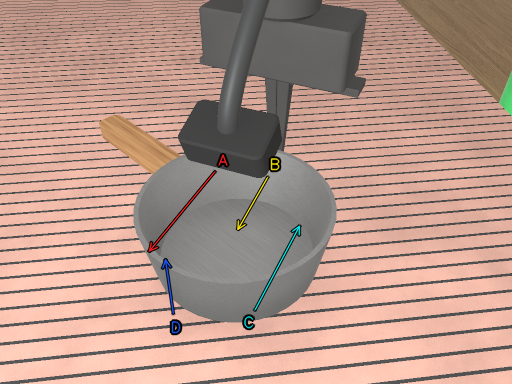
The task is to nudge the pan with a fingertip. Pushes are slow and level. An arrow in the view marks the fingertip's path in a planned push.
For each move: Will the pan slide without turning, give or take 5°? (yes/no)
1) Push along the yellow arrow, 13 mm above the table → yes
